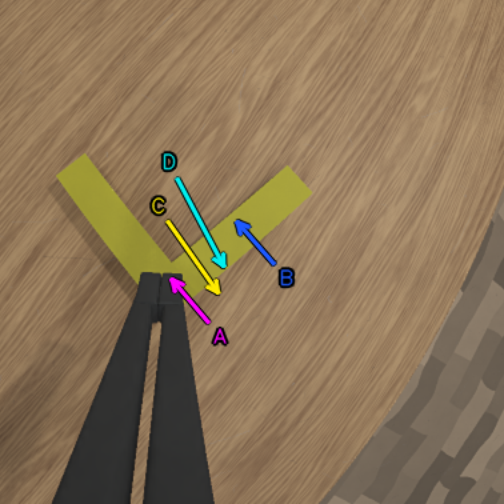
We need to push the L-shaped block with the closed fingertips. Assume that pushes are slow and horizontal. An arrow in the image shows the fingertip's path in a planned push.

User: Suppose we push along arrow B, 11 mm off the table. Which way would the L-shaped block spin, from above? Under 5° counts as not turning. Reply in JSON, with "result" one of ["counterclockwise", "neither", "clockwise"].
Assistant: {"result": "counterclockwise"}
